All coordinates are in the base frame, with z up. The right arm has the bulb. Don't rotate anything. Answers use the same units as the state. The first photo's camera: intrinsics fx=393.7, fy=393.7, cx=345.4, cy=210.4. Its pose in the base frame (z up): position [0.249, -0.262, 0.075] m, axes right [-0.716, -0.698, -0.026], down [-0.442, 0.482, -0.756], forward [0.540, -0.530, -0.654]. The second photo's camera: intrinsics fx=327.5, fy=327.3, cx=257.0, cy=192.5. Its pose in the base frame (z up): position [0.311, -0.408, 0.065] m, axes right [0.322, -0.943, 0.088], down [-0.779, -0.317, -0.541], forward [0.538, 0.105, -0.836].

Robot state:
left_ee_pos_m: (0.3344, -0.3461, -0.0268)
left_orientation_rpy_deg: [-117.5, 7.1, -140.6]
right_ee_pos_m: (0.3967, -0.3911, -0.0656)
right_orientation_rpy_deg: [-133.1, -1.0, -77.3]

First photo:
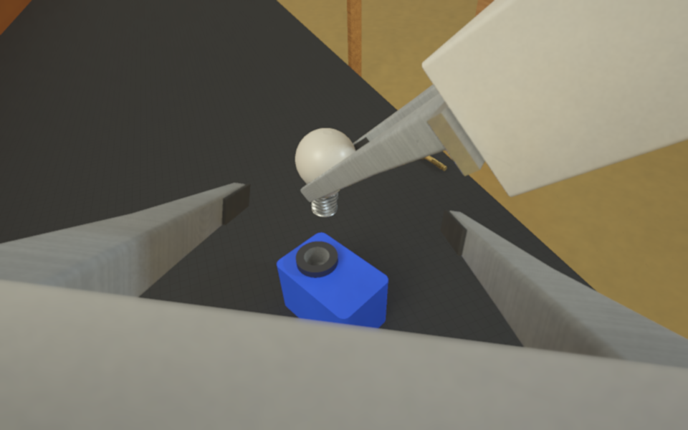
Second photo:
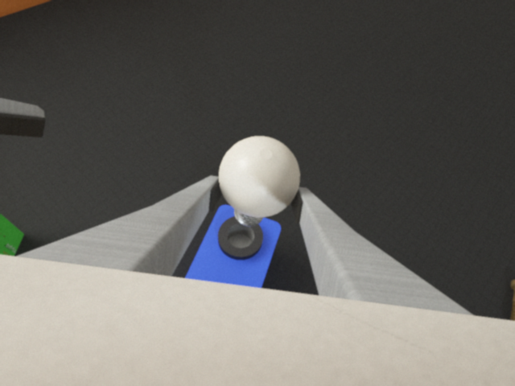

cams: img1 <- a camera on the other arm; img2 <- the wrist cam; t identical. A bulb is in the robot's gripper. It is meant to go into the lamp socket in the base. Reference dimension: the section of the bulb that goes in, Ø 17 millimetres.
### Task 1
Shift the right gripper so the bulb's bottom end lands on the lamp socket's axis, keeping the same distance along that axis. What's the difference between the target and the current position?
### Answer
(0.0065, 0.0053, 0.0000)
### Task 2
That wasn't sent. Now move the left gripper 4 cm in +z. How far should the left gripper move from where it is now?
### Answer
(0.0000, 0.0000, 0.0400)
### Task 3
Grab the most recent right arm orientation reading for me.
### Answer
[-133.1, -1.0, -77.3]
